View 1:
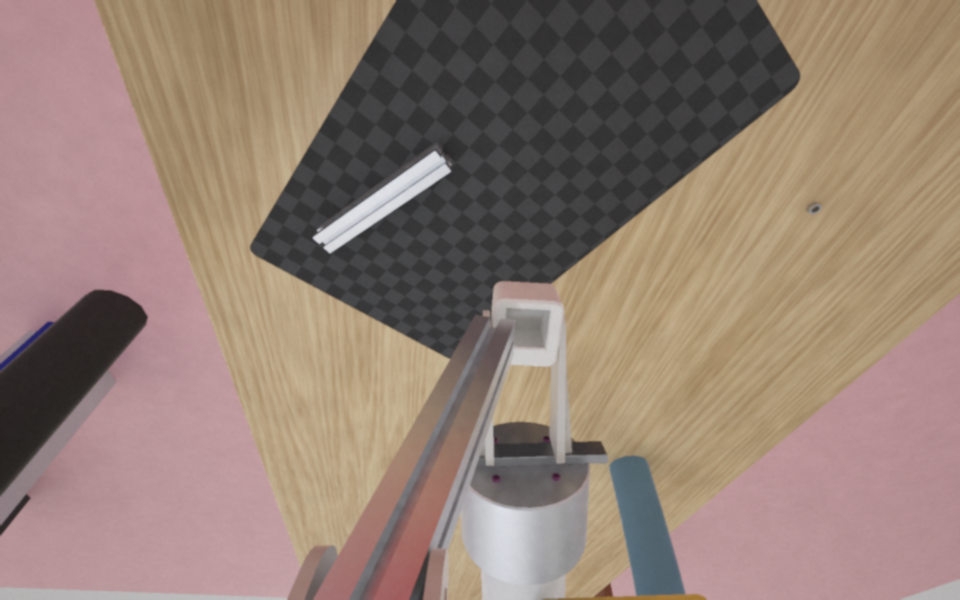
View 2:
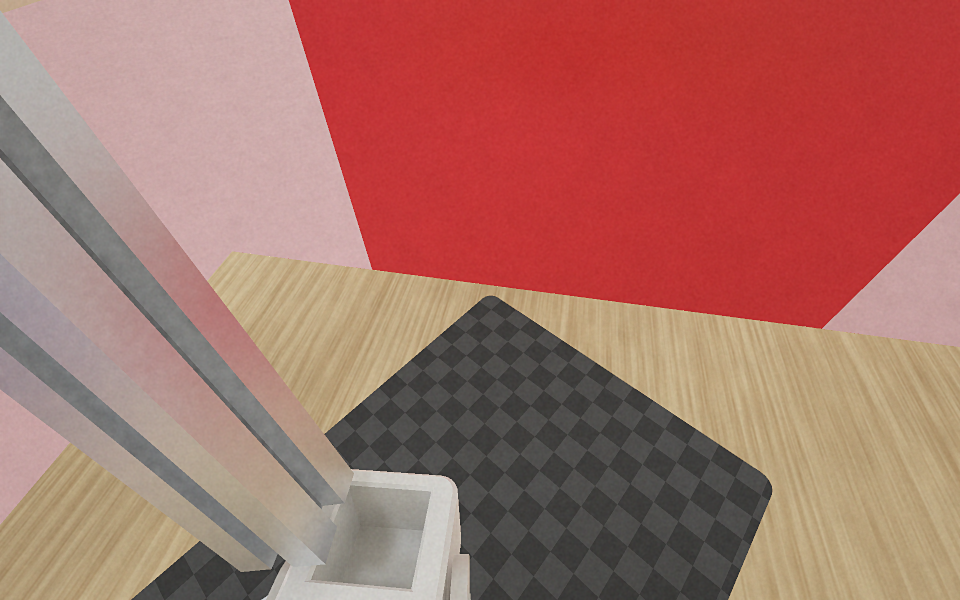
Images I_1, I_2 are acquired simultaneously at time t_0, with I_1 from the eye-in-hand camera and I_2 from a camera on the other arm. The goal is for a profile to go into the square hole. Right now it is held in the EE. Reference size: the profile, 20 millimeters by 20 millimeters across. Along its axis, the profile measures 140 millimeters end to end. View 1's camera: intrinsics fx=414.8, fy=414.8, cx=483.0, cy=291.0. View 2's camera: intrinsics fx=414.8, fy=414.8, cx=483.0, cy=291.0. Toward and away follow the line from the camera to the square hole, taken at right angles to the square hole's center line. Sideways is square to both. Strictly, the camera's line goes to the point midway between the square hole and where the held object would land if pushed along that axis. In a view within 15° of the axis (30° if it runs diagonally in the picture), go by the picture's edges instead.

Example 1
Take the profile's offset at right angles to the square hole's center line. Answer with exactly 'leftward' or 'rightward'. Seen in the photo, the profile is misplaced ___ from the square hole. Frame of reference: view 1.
leftward
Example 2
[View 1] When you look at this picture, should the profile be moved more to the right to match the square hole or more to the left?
right
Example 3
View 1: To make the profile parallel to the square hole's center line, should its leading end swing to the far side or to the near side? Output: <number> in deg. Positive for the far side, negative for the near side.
-0.1
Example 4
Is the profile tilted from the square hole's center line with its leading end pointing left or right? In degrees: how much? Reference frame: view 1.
Right, 14.8°
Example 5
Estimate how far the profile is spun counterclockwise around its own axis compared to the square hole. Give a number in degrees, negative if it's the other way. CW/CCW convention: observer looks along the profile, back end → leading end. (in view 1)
+2.6
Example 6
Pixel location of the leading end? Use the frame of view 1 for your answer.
(494, 335)
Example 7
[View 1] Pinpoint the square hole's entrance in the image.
(526, 329)
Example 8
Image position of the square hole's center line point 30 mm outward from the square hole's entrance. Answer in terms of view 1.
(533, 362)
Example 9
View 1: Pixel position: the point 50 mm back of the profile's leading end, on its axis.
(465, 400)
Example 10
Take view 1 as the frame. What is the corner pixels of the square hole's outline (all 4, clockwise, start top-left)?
(506, 308), (550, 311), (545, 349), (503, 346)
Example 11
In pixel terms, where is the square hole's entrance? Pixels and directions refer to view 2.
(375, 529)
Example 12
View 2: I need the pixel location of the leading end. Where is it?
(301, 519)
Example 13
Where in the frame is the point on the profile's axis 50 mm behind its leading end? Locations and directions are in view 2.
(148, 364)
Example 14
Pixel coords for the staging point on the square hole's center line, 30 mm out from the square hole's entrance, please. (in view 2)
(352, 447)
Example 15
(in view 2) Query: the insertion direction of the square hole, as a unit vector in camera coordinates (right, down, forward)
[0.01, 0.85, 0.53]
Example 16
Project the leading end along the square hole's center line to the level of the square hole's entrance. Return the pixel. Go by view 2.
(306, 530)
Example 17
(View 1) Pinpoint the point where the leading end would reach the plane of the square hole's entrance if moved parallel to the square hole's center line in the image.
(494, 330)
